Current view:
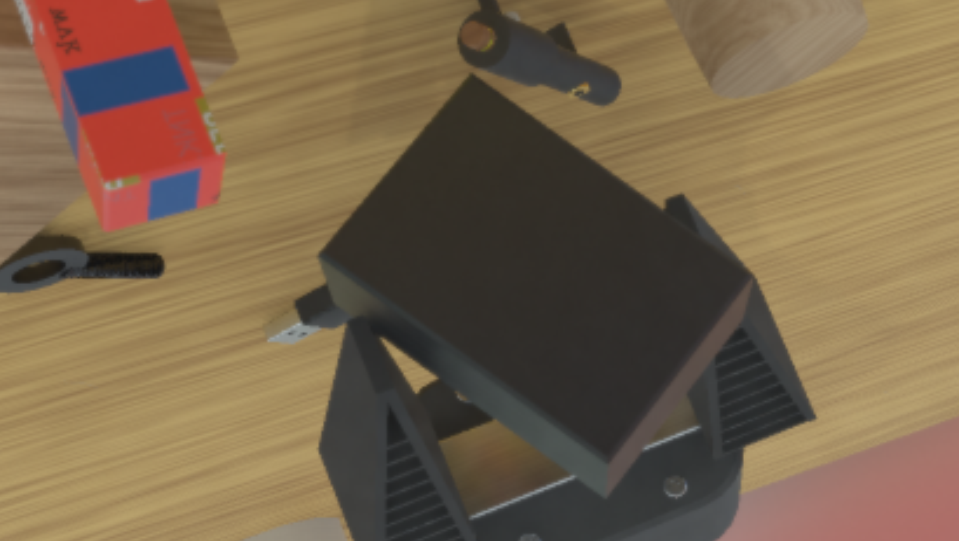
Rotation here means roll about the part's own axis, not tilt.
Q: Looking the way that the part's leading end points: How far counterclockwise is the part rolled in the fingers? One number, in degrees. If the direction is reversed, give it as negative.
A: -32
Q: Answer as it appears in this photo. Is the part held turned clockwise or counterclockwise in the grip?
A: Counterclockwise
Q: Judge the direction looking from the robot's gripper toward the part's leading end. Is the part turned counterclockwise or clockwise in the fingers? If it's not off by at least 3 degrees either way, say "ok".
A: Clockwise
